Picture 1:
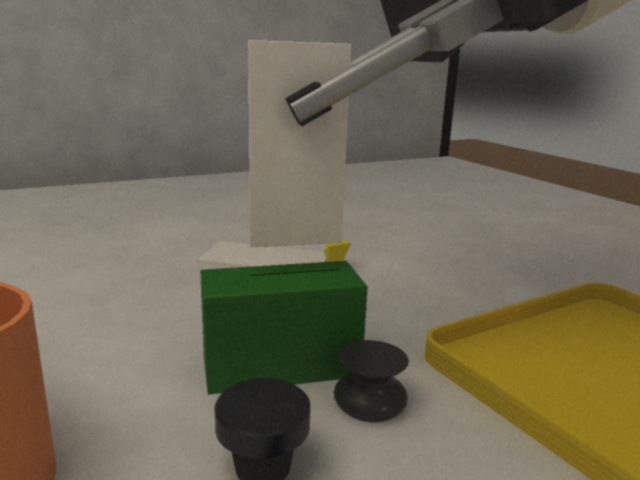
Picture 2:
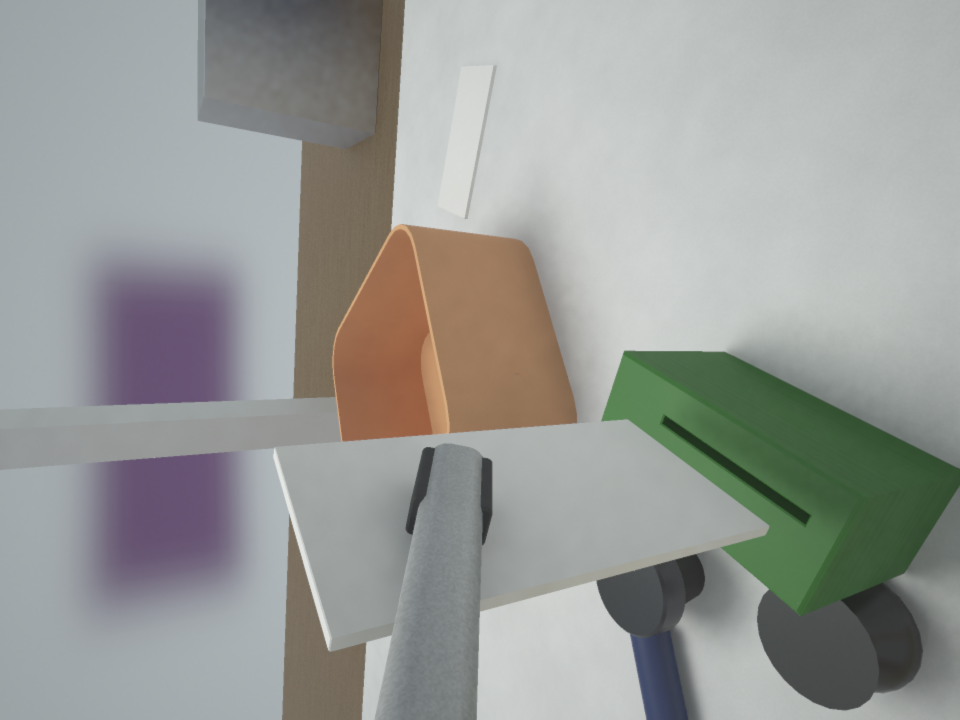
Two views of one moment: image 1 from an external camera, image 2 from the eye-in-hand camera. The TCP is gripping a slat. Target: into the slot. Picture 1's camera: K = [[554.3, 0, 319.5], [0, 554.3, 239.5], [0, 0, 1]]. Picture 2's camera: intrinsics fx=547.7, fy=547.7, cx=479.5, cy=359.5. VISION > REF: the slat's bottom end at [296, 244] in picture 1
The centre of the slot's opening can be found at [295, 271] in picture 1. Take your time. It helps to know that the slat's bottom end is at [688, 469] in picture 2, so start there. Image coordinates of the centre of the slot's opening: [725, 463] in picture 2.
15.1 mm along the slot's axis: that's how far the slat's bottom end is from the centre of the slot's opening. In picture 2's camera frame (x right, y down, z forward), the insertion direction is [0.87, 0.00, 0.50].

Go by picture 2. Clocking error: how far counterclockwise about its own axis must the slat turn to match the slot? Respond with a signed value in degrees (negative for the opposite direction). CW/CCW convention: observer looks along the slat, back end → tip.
0.0

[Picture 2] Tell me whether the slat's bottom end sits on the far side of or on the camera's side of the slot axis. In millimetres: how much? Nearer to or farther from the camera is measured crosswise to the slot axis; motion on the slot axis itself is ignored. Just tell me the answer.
0.0 mm

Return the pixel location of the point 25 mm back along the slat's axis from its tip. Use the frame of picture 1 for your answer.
[297, 197]

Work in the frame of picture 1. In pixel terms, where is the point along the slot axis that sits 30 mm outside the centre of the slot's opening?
[297, 216]

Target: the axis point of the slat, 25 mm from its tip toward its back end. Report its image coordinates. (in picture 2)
[616, 480]

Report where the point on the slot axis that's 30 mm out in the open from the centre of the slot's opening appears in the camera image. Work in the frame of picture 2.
[646, 475]

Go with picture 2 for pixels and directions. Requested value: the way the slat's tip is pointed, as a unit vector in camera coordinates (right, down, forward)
[0.87, 0.00, 0.50]

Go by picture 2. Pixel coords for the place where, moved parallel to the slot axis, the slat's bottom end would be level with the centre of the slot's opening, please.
[725, 463]

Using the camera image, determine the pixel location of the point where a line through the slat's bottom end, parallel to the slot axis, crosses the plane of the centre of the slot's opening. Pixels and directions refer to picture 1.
[296, 271]
